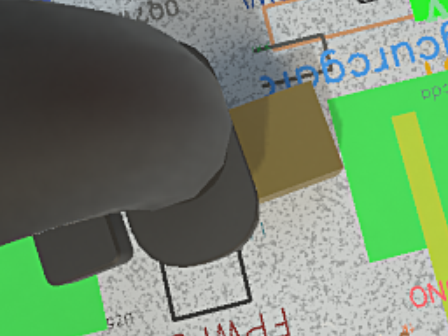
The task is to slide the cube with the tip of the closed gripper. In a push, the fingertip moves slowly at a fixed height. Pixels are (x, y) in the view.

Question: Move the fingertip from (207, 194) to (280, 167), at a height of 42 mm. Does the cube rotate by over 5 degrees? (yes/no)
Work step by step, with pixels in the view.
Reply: In the view, it goes mostly right.
The center of mass is at (282, 145). Projected to the push's height, it's at (283, 140).
The push's line passes below the center of mass.
Pushing right, below the center of mass, turns it counterclockwise.
Answer: yes
